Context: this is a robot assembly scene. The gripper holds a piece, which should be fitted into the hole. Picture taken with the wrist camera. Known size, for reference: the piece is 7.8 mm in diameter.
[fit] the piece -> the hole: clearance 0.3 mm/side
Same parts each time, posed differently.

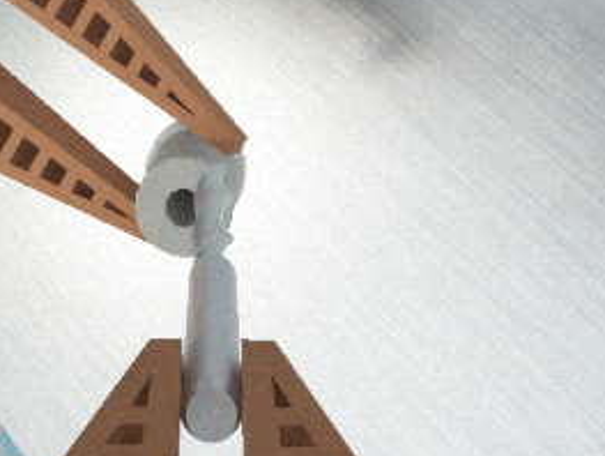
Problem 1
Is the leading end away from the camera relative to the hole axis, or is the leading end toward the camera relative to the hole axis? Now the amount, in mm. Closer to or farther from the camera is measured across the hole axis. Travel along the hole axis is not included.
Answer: Toward, 10 mm
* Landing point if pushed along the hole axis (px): [216, 169]

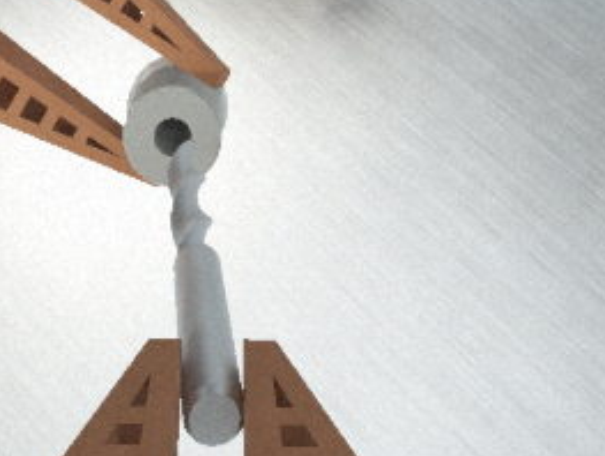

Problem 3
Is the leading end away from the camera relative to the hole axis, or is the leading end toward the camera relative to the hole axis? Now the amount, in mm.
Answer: Away, 2 mm
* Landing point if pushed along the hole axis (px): [185, 147]

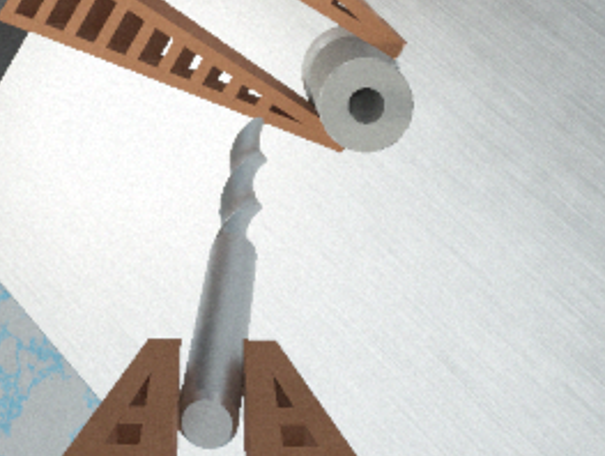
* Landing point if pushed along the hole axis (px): [249, 109]

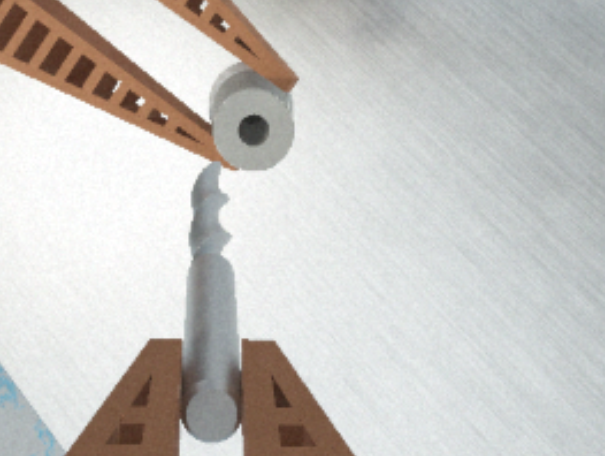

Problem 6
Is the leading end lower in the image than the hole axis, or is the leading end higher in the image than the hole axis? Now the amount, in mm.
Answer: Higher, 4 mm
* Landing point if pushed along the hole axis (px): [211, 114]

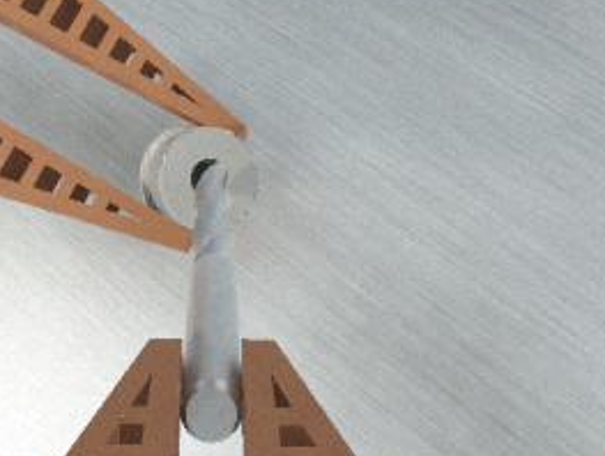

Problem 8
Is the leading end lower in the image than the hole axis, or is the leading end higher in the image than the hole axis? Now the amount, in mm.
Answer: 0 mm
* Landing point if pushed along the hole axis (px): [209, 178]

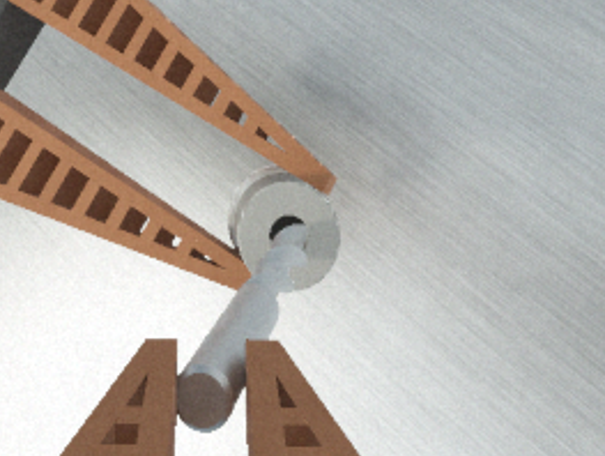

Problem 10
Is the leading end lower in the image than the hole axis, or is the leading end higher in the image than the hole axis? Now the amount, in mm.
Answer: Lower, 1 mm
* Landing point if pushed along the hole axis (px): [294, 240]

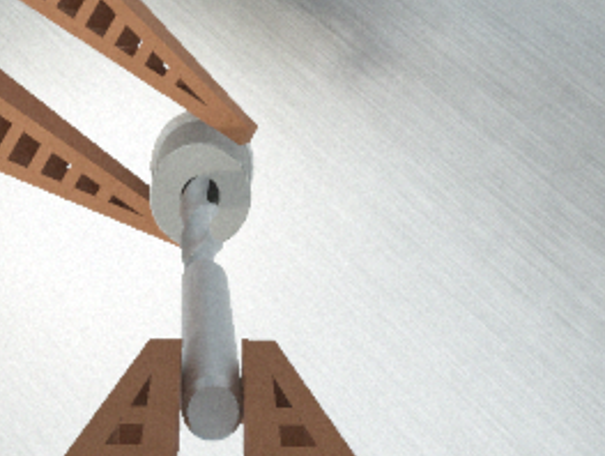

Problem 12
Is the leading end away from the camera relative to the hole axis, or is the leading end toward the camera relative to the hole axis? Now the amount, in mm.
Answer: Toward, 1 mm
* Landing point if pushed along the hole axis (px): [197, 190]

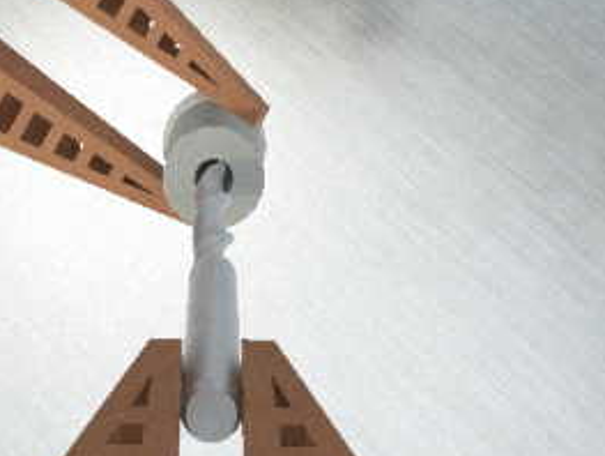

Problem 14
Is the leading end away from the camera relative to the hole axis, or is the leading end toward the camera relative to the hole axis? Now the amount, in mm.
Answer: 0 mm
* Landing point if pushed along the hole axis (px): [213, 178]
